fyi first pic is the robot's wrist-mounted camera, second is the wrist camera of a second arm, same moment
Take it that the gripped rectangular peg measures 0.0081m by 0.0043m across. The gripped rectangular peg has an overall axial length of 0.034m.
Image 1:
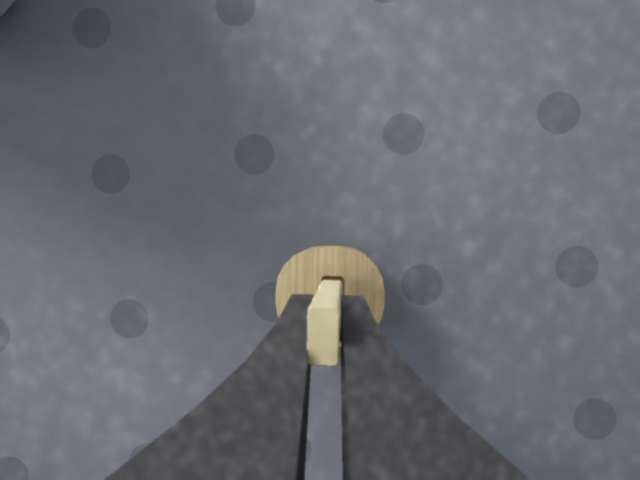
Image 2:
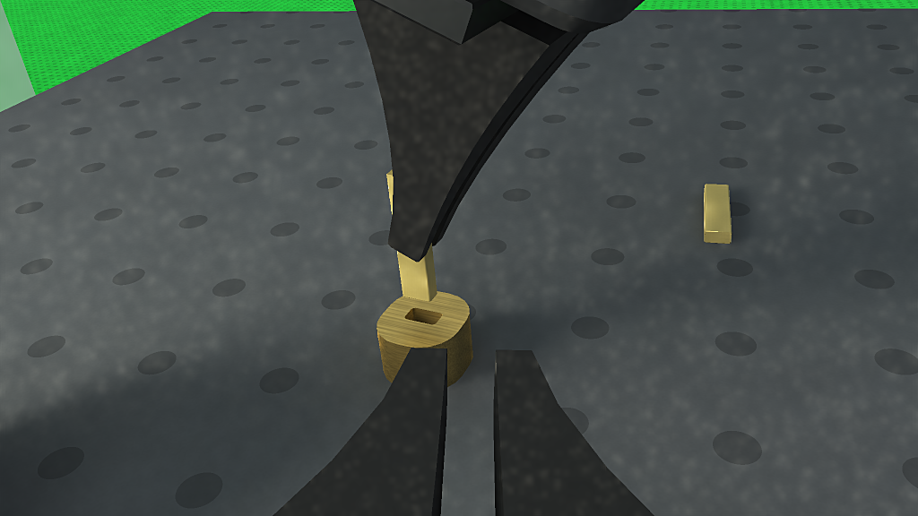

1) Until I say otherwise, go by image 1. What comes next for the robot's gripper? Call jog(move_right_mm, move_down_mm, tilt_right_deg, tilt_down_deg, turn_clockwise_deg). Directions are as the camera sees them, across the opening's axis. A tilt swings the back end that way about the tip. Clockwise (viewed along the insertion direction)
jog(0.0, 0.2, 0, 0, 0)
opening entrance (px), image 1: (332, 296)
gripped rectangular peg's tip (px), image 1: (331, 299)
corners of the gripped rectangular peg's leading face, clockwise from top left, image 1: (321, 279), (342, 280), (341, 319), (320, 318)
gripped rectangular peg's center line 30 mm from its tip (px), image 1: (324, 329)
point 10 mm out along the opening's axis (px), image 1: (330, 303)
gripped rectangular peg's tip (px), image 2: (420, 294)
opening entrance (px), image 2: (423, 316)
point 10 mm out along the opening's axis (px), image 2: (419, 283)
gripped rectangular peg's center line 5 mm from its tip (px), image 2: (418, 278)
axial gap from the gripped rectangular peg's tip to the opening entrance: 7 mm
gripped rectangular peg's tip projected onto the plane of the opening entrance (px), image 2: (422, 315)
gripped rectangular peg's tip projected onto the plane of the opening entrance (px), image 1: (332, 295)

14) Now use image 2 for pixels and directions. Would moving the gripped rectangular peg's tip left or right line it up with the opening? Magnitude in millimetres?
0 mm

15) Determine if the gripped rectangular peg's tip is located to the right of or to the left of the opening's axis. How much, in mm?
0 mm
